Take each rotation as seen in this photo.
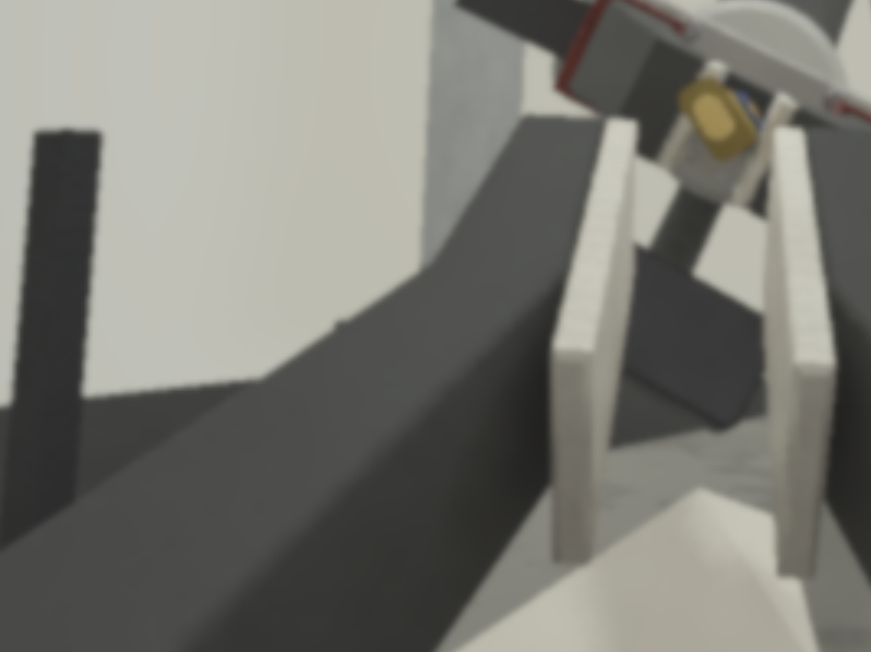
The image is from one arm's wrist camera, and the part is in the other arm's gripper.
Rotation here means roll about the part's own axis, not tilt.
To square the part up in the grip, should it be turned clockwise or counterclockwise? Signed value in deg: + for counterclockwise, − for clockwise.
+31
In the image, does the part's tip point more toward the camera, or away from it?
toward
